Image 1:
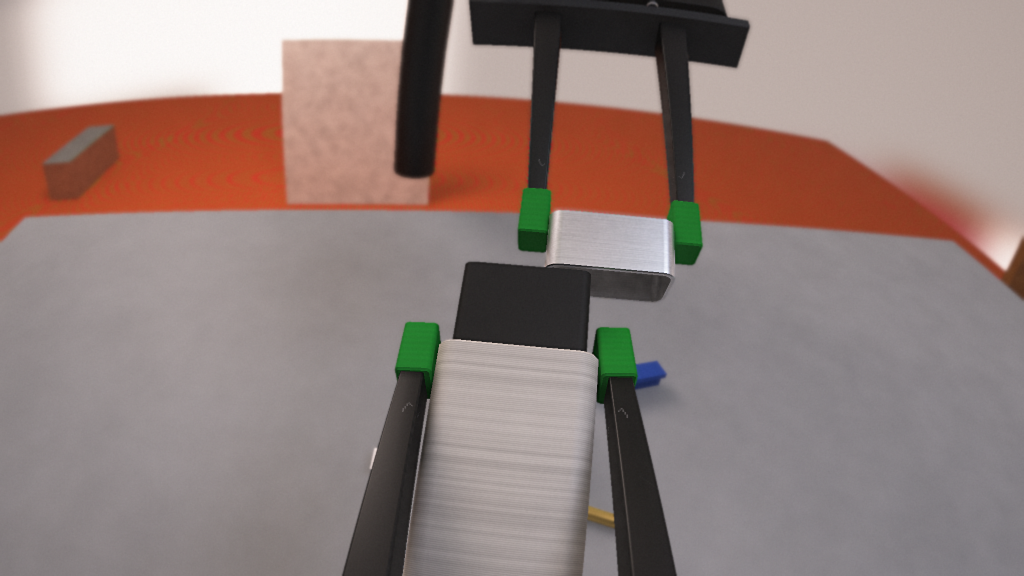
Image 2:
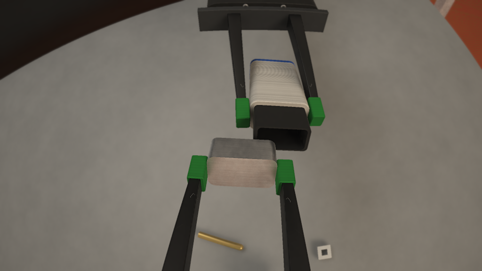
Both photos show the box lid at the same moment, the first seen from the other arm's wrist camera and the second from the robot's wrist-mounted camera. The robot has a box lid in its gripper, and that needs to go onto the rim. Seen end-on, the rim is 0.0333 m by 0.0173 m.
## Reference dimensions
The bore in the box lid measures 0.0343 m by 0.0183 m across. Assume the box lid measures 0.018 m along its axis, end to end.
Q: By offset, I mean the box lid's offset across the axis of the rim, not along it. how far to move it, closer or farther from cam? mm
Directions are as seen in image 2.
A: closer, 5.0 mm

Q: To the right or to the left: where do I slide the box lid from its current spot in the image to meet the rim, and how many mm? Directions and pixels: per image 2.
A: To the right, 23.2 mm

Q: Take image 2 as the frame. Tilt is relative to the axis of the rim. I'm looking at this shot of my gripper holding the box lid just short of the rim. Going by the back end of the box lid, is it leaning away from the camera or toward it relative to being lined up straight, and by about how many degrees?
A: Toward the camera, 3.3°

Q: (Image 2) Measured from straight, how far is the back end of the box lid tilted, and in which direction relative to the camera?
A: 3.3°, toward the camera

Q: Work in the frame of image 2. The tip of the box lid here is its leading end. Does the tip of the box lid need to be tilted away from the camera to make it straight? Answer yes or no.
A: no
